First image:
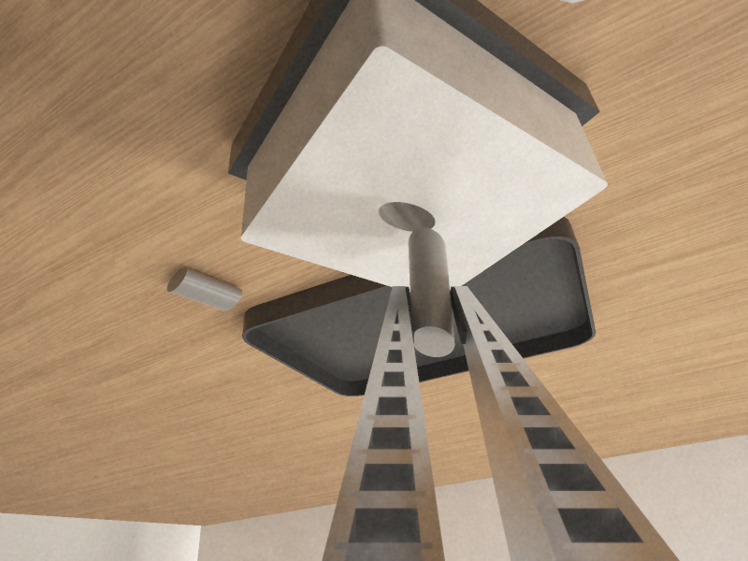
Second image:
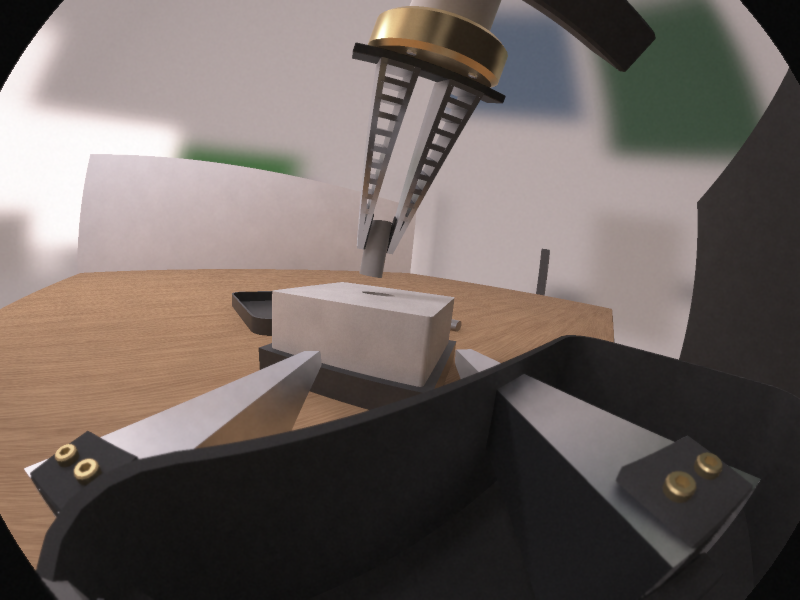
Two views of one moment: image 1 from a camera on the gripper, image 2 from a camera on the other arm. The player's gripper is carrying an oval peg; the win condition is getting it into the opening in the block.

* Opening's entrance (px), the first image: (407, 217)
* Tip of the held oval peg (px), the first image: (427, 247)
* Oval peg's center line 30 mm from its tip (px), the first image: (432, 321)
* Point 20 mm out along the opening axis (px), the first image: (413, 262)
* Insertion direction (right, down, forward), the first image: [-0.07, -0.84, 0.54]
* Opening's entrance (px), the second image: (378, 293)
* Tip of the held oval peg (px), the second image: (370, 275)
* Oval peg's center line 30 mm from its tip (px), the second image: (378, 232)
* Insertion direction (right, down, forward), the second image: [-0.10, 0.98, 0.16]
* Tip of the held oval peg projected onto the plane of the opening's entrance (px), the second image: (368, 292)
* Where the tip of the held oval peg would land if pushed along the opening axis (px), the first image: (423, 221)
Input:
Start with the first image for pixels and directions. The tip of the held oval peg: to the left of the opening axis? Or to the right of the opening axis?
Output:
Right
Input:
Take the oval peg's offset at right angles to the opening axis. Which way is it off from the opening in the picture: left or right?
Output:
Right
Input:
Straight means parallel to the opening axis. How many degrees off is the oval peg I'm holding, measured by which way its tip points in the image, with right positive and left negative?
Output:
5°
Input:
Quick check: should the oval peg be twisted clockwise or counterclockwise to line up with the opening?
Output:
counterclockwise
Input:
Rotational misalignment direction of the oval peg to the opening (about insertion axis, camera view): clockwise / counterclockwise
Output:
clockwise
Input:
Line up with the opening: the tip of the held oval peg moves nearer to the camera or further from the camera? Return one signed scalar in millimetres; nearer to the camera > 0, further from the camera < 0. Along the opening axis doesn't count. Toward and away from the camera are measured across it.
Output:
4
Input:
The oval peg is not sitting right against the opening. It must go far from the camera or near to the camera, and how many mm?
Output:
Near to the camera, by 4 mm.
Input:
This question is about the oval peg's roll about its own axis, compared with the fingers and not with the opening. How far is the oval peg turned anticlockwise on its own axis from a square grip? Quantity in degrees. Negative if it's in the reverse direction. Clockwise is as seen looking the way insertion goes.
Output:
16
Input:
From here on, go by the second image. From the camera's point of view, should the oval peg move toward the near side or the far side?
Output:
Toward the near side.
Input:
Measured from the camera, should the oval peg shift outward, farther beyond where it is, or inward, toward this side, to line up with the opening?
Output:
Inward
